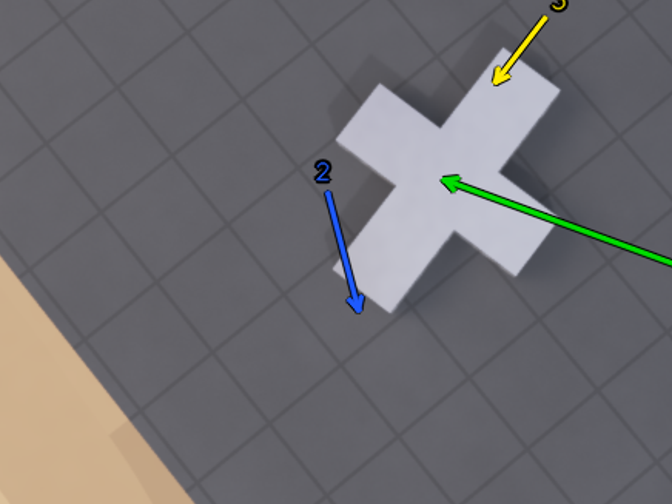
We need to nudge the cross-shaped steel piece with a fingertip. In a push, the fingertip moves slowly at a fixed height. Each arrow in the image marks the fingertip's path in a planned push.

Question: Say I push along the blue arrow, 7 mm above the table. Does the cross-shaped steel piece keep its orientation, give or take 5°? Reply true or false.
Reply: false
